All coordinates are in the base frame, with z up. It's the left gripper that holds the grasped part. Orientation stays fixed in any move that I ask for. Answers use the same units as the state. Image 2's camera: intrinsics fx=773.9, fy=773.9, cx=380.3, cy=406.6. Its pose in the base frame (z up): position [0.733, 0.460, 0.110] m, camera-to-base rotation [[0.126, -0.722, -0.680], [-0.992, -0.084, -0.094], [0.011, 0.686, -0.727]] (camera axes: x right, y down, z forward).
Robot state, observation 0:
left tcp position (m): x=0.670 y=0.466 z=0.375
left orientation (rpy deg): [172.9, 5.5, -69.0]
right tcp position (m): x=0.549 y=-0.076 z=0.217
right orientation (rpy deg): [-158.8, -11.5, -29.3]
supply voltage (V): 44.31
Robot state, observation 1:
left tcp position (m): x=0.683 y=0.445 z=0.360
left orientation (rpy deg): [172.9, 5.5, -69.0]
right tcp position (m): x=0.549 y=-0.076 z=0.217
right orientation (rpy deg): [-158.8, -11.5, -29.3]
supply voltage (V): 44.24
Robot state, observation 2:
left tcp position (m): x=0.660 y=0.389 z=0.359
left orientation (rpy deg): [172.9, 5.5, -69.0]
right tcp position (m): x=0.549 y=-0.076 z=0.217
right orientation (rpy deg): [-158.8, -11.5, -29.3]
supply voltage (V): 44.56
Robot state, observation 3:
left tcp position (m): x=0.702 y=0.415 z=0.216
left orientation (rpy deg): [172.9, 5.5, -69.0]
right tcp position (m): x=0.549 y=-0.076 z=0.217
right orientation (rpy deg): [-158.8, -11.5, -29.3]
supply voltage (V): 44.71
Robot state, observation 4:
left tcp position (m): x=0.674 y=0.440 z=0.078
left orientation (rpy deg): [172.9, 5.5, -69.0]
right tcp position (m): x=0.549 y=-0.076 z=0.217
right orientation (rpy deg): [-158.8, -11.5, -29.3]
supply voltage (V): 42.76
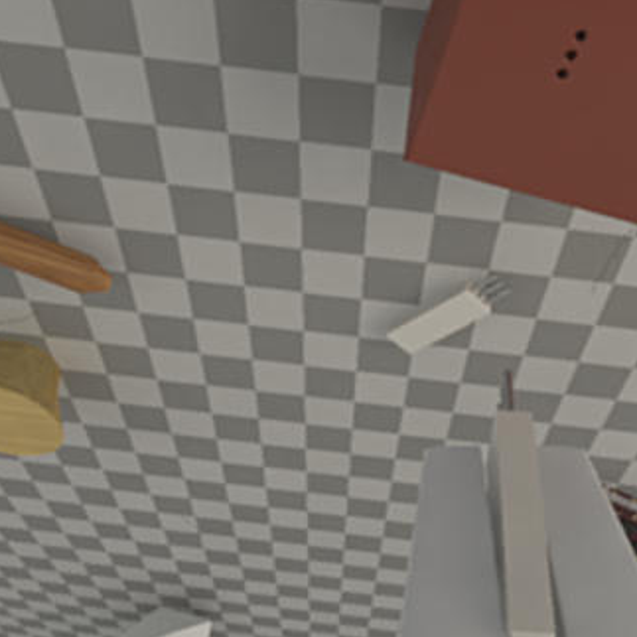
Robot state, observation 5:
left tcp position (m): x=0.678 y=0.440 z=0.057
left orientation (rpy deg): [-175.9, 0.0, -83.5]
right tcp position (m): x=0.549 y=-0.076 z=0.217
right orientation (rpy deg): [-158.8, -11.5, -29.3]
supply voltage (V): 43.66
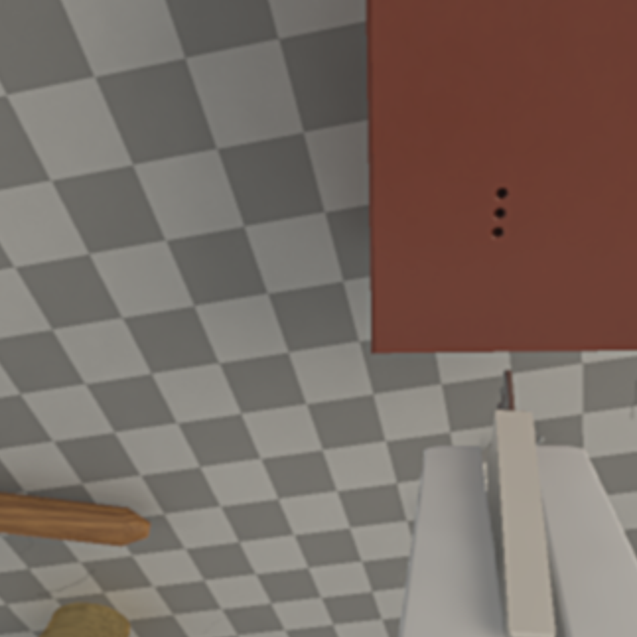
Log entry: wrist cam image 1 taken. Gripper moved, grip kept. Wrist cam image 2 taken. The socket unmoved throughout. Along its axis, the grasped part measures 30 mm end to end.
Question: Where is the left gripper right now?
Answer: x=0.678 y=0.440 z=0.057
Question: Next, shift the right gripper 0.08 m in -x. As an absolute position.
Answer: x=0.469 y=-0.076 z=0.217
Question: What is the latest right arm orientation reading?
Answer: [-158.8, -11.5, -29.3]
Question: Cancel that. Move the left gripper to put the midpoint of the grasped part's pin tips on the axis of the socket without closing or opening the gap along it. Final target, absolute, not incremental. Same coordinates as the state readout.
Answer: x=0.688 y=0.440 z=0.057
